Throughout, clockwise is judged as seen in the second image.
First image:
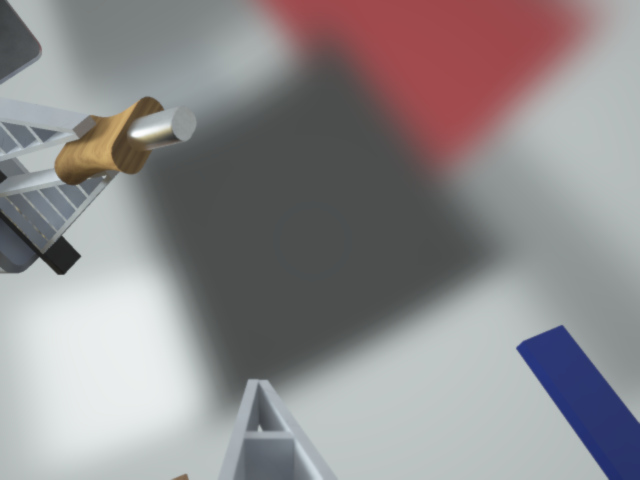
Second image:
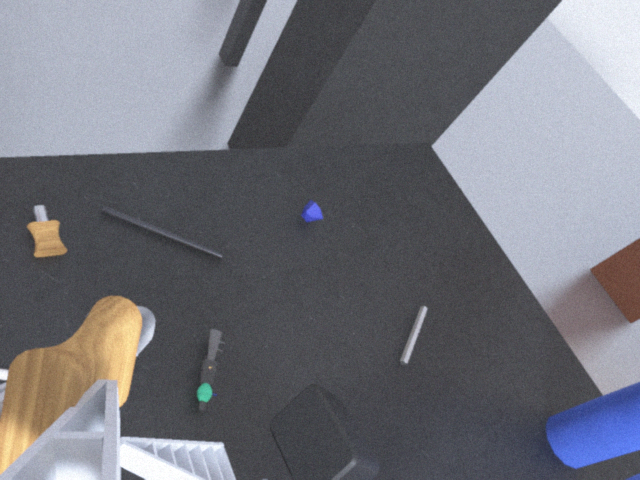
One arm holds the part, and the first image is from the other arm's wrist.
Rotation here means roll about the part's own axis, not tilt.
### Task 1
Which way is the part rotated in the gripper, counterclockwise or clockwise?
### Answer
Clockwise

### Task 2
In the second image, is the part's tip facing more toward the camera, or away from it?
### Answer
Away
